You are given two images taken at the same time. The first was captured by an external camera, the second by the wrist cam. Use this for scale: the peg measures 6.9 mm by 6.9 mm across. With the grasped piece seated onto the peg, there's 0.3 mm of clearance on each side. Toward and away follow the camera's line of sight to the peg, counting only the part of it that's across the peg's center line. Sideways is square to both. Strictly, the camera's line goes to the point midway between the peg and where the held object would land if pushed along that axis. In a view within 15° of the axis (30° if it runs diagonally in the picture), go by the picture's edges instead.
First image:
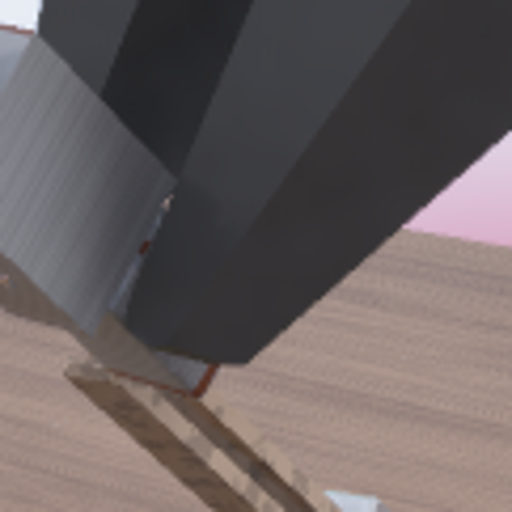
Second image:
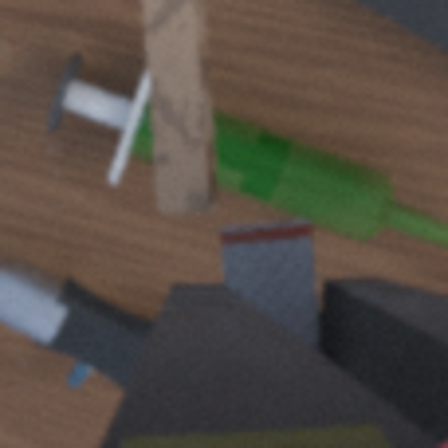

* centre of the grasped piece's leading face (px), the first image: (182, 337)
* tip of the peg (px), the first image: (98, 344)
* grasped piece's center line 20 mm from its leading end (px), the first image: (94, 250)
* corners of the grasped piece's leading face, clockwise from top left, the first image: (162, 273), (258, 300), (203, 402), (108, 374)
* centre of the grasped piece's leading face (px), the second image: (266, 223)
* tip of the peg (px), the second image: (188, 213)
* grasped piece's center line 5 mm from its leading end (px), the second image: (269, 262)
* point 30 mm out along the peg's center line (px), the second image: (199, 436)
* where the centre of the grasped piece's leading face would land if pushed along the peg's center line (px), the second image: (265, 208)
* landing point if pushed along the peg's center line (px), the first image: (191, 346)

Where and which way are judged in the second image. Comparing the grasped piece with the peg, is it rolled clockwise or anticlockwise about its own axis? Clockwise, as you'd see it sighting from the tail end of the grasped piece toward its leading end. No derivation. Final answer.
clockwise

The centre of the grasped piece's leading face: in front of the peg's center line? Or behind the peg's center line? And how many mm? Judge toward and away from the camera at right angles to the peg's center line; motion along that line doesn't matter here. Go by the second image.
3.2 mm in front

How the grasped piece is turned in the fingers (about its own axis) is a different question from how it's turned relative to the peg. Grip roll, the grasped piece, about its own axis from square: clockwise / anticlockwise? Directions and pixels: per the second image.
anticlockwise

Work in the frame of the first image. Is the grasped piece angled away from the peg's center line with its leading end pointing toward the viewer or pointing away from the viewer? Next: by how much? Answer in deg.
1° away

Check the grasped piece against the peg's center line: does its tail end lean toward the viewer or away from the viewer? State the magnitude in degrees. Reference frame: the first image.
1° toward
